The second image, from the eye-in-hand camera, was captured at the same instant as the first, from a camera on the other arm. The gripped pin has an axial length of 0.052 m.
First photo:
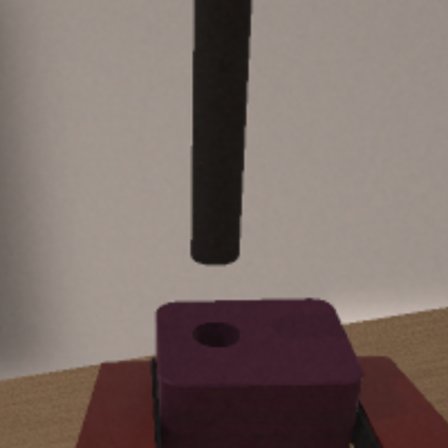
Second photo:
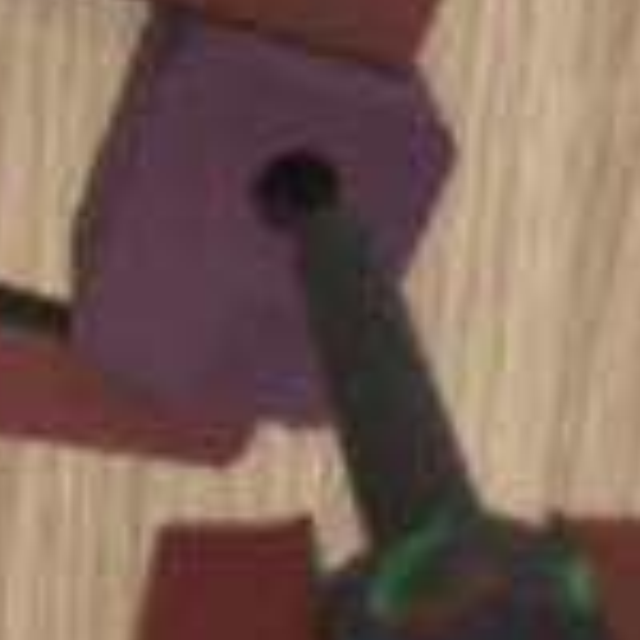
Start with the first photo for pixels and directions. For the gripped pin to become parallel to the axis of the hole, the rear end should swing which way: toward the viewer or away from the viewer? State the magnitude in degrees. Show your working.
Tip at (214, 255)
20 mm back along its center line: (220, 89)
If it were straight, that would be at (222, 89)
The difference has a component of 0.5 px away from the viewer
At about 2.37 px/mm, that's 0.5 / 2.37 = 0.2 mm
Its rear end leans asin(0.2 / 20) = 1° that way, so its tip points toward the viewer
Final answer: 1° toward
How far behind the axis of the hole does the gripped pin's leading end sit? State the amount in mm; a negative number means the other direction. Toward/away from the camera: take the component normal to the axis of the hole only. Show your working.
The first photo: tip at (214, 255), hole at (216, 334)
The second photo: tip at (337, 254), hole at (297, 195)
Let g be the gap along the axis, d the offset away from the first photo's camera, and s the offset to the right in the first photo
s ≈ -0.7 mm
In the first photo it looks 9.8 mm out along the axis: 0.85 g + 0.52 d = 9.8
In the second photo it looks 1.5 mm across the axis (right is positive): 0.75 d - 0.66 s = 1.5
Solving: g = 10.7 mm, d = 1.4 mm
Final answer: 1.4
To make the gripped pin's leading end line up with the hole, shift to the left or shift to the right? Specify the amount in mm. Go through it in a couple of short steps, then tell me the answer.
Tip at (214, 255), hole at (216, 334)
Gap along the axis ≈ 10.6 mm
Pushed straight in, it lands at (211, 328)
Its miss has a component of 5.3 px to the left
Scale that way ≈ 7.71 px/mm
Offset = 5.3 / 7.71 = 0.7 mm
Final answer: 0.7 mm right
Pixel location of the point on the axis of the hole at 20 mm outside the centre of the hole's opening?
(223, 187)
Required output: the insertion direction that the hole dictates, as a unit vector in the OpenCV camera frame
[0.05, 0.83, 0.55]
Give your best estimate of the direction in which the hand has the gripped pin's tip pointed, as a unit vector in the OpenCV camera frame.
[0.06, 0.84, 0.54]
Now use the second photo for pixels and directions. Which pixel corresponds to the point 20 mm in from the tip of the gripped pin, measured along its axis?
(379, 387)
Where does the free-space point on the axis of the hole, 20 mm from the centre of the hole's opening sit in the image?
(326, 312)
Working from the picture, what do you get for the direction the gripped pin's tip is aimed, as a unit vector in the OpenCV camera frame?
[0.03, -0.49, 0.87]
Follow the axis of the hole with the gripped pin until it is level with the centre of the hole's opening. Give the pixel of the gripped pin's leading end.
(320, 195)
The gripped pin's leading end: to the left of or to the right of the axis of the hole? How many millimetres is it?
1.5 mm right
